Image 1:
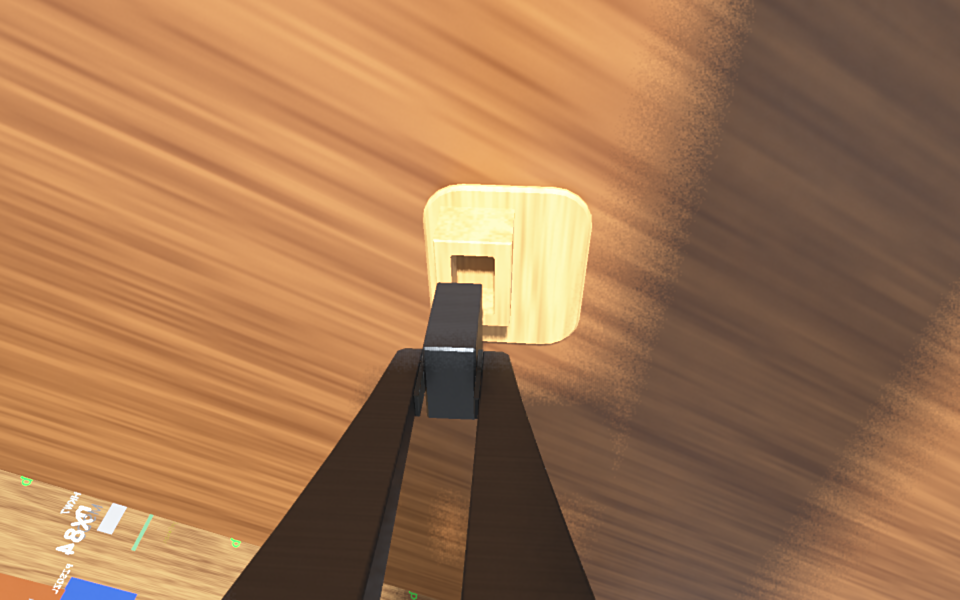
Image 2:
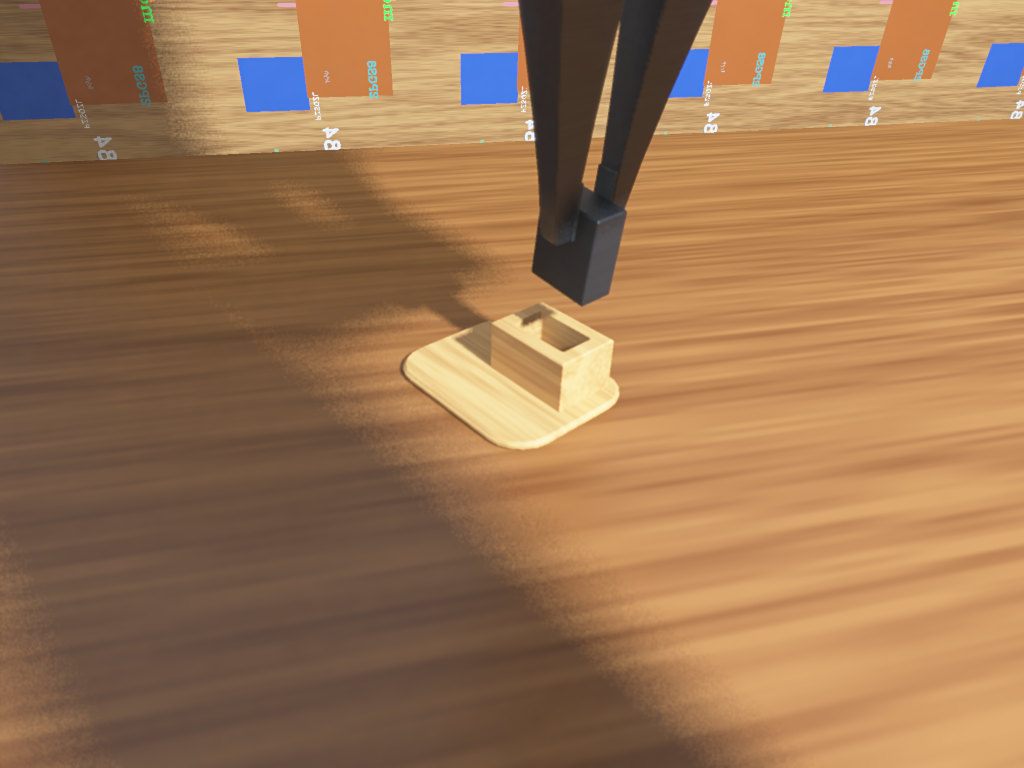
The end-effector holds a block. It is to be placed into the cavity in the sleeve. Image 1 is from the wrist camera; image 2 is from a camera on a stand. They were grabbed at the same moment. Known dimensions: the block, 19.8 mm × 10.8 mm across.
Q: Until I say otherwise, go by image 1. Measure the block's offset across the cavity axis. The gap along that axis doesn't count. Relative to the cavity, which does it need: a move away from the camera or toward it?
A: away
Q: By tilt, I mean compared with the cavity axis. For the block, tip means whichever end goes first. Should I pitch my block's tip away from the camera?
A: No.
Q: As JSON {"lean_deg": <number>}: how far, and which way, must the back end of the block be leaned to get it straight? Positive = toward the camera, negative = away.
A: {"lean_deg": -8}
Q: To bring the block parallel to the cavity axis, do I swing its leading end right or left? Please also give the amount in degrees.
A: 0°
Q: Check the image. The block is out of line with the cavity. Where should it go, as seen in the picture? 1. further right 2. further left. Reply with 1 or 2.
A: 1
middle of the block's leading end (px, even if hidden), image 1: [460, 316]
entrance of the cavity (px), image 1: [473, 286]
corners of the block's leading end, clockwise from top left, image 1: [438, 282], [480, 284], [480, 347], [441, 346]
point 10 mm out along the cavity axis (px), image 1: [469, 311]
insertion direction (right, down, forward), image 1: [0.08, -0.66, 0.75]
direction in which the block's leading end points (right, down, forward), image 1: [0.06, -0.56, 0.83]
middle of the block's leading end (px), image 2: [569, 283]
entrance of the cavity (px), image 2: [551, 330]
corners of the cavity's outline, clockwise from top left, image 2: [512, 323], [541, 310], [592, 338], [563, 352]
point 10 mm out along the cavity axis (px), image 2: [554, 299]
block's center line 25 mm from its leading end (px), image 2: [584, 199]
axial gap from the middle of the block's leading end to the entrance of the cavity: 16 mm
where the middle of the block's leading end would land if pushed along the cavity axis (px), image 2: [565, 334]
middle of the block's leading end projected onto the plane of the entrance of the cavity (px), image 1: [466, 274]
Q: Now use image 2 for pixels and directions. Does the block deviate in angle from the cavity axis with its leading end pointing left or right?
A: left
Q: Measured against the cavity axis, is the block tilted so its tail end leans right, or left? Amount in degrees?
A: right, 5°
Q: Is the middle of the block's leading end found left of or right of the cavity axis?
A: right
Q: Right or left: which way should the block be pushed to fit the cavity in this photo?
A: It should be pushed to the left.
